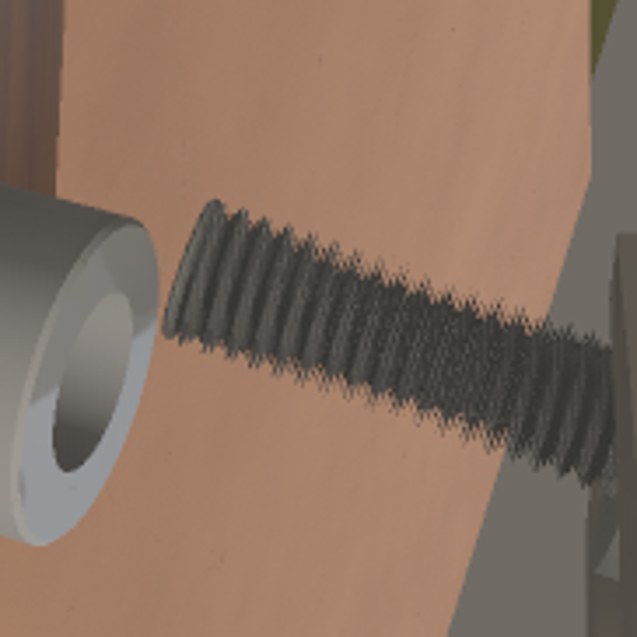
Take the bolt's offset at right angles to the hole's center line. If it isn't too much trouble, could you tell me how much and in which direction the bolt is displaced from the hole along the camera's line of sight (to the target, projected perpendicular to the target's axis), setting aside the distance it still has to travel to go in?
6.4 mm away from the camera
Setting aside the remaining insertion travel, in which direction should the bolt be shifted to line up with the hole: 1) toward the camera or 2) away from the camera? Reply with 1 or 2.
1
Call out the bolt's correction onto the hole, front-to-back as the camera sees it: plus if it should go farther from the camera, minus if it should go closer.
-6.4 mm
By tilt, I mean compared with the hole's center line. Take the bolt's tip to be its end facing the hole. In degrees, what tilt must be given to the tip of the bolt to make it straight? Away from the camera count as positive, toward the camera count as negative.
+11°
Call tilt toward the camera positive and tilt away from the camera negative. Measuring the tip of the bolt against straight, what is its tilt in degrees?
+11°
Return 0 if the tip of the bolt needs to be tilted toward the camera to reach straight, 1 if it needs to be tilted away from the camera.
1
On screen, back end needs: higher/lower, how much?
Higher, 4°
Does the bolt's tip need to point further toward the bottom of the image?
Yes
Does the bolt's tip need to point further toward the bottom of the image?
Yes
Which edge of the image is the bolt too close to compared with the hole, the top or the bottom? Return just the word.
top
